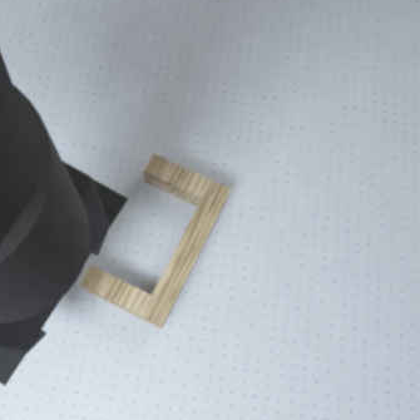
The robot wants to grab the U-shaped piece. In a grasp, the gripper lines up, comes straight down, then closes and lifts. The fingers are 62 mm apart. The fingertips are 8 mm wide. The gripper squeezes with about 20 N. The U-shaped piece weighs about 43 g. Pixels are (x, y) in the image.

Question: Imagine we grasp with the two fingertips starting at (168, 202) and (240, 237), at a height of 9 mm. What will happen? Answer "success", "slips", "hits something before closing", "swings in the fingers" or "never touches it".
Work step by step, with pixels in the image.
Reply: Way in: clear.
The fingers overlap it by 11 mm from their tips.
Width at the pads: 16 mm
Once gripped, the pads press on it head-on.
Weight: about 43 g
Center of mass: (168, 245), 34 mm horizontally from the middle of where it's gripped
The pads can hold that.
Answer: success
